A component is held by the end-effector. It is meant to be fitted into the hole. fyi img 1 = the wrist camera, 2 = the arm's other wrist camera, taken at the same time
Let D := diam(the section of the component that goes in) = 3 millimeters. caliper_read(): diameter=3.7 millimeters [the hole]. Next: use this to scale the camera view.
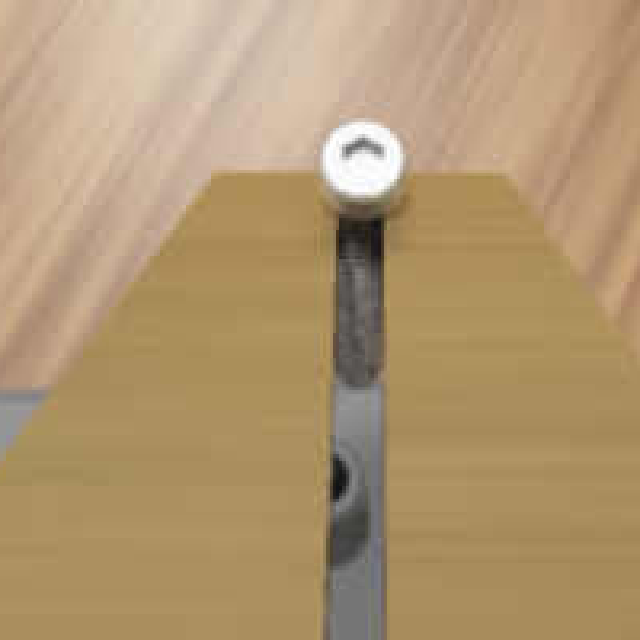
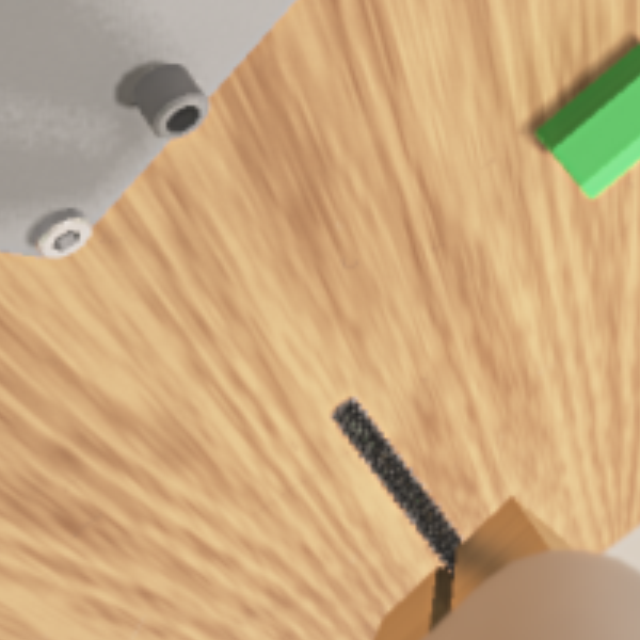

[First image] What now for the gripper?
Swing the component's tail end 9 degrees down in the image, pivoting on its leading end. Shift the component 2.4 mm left and 0.7 mm up in the image. Then push it straight in.
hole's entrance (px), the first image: [323, 478]
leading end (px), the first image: [357, 367]
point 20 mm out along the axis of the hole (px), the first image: [320, 411]
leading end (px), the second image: [342, 406]
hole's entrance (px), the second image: [183, 119]
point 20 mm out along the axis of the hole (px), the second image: [284, 268]
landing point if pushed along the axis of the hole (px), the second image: [162, 135]
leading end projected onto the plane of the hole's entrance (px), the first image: [356, 488]
